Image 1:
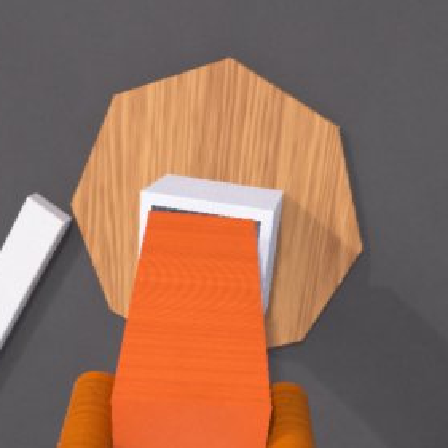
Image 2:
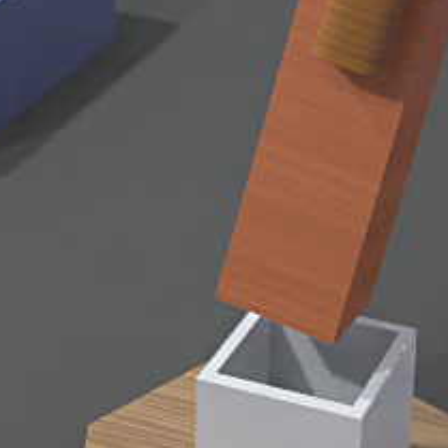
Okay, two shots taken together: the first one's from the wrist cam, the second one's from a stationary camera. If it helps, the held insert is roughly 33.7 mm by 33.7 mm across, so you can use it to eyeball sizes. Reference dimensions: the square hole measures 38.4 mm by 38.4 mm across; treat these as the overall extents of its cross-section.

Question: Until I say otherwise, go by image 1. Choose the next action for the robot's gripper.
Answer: Swing the held insert's rear end 9° left and 12° up in the image, pivoting on its leading end. Shift the held insert 2.1 mm left and 5.4 mm down in the image. Then push it straight in.
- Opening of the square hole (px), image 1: (201, 268)
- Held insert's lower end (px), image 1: (199, 263)
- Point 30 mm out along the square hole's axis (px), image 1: (183, 294)
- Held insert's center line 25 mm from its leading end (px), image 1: (197, 301)
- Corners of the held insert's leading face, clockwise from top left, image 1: (148, 210), (254, 218), (244, 310), (148, 304)
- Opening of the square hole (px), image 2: (309, 352)
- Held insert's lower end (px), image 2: (294, 300)
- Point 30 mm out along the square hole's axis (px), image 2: (313, 252)
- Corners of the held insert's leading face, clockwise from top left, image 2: (214, 297), (259, 258), (369, 303), (332, 345)
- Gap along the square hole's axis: 13.5 mm
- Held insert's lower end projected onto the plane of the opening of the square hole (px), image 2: (292, 344)
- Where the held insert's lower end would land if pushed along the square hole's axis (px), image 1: (206, 253)
